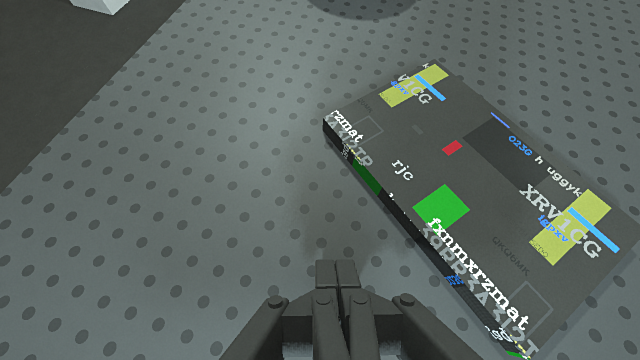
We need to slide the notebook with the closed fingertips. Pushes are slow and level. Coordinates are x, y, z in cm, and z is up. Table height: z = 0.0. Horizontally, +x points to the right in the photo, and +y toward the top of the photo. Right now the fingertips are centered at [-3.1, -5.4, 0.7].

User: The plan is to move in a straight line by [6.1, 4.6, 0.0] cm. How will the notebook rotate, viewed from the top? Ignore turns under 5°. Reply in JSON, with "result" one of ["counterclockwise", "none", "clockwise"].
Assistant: {"result": "none"}

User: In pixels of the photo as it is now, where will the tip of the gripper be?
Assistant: [450, 182]

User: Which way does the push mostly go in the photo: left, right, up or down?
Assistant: right

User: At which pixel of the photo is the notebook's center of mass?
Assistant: [463, 173]

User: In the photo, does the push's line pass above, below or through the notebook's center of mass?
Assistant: Through it
